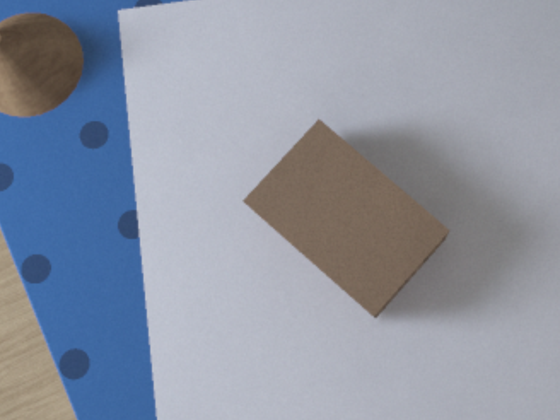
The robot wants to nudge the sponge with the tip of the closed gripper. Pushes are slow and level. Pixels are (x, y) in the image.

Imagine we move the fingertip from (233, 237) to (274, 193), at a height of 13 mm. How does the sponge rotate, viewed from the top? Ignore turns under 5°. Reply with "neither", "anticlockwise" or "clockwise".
clockwise
